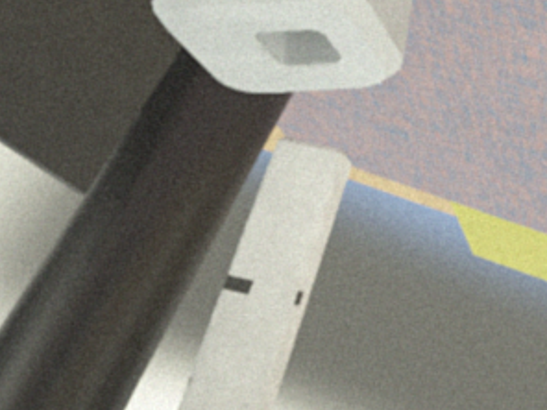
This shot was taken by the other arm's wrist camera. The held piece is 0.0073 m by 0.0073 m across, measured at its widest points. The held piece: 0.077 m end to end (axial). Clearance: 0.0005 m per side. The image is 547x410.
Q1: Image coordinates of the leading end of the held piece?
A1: (317, 148)
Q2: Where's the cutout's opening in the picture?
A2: (298, 50)
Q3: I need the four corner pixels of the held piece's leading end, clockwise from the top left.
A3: (282, 136), (342, 149), (350, 160), (293, 147)
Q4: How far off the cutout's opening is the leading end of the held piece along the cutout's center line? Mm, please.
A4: 12.1 mm
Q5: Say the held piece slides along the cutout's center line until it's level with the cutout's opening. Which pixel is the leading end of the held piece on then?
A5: (339, 48)
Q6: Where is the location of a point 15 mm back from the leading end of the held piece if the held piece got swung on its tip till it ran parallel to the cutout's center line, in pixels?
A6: (284, 300)
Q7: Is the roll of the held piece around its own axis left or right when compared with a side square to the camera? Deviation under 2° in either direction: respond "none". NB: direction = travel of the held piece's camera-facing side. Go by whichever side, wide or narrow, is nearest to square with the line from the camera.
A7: left
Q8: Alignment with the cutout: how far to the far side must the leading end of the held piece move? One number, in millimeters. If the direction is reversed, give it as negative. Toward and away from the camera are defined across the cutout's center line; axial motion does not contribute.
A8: 2.0
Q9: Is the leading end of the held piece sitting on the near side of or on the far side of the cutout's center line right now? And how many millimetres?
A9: 2.0 mm to the near side
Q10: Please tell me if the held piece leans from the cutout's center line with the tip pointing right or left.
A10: right
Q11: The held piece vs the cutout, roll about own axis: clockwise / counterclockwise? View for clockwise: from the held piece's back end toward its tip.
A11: clockwise
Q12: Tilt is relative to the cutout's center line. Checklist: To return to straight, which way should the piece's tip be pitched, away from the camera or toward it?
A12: The tip should be pitched 14° away from the camera.
